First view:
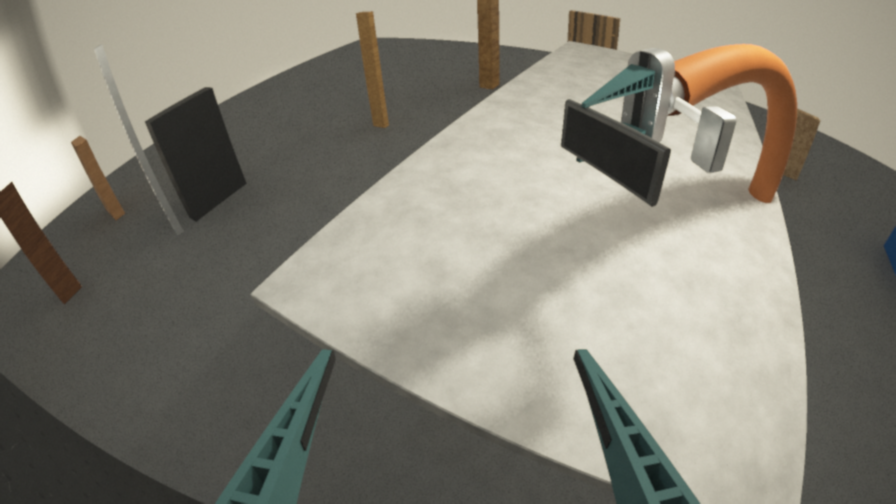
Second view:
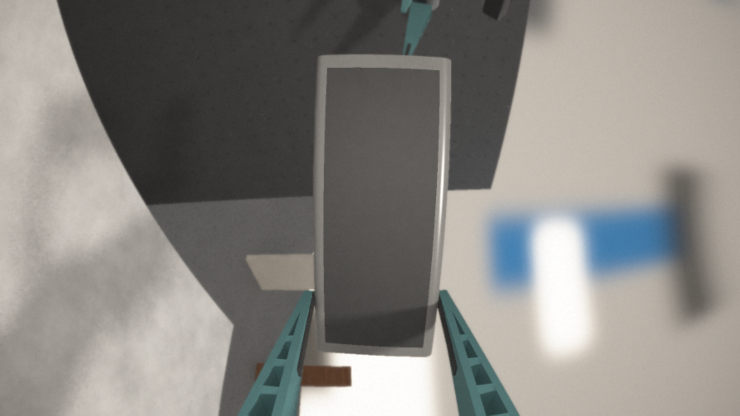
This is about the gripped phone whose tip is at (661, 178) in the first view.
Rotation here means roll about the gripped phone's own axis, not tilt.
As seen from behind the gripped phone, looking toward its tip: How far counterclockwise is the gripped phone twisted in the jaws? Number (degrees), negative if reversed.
+4
